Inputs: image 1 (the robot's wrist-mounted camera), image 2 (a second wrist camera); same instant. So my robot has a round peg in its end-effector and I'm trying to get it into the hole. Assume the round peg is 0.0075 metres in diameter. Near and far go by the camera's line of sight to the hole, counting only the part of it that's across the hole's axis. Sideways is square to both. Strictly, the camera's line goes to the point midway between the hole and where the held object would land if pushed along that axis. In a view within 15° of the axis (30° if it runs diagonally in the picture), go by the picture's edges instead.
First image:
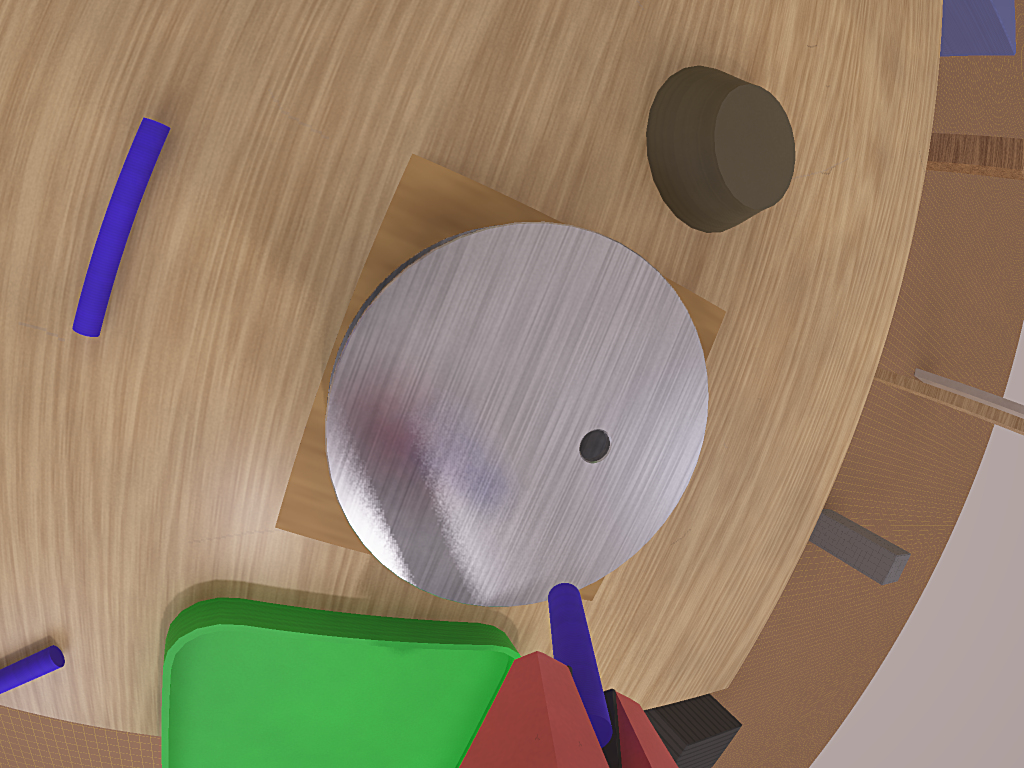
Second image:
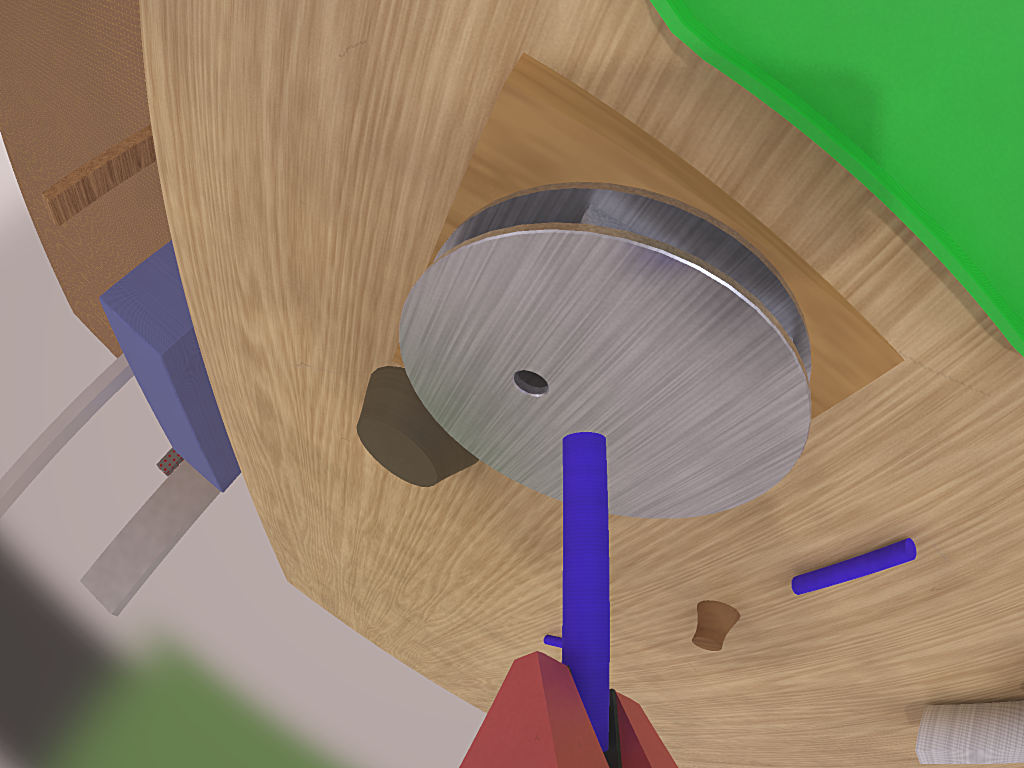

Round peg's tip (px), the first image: (564, 597)
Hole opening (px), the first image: (595, 446)
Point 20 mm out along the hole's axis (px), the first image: (631, 474)
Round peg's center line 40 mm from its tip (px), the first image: (579, 692)
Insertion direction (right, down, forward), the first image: [-0.29, -0.23, 0.93]
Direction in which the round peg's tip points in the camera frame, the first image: [0.02, -0.03, 1.00]
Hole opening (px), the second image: (530, 383)
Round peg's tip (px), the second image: (584, 439)
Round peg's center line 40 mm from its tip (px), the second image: (585, 678)
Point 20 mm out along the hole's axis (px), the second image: (501, 450)
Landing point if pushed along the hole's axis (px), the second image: (619, 330)
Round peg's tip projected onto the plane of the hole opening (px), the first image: (526, 540)
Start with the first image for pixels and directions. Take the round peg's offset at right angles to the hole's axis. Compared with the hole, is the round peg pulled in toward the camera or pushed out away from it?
Pushed out
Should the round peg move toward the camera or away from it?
toward
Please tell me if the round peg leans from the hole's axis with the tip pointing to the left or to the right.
Right
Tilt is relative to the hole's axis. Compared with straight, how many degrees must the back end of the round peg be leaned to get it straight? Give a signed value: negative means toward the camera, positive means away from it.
+21°
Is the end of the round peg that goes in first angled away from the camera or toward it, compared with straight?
away
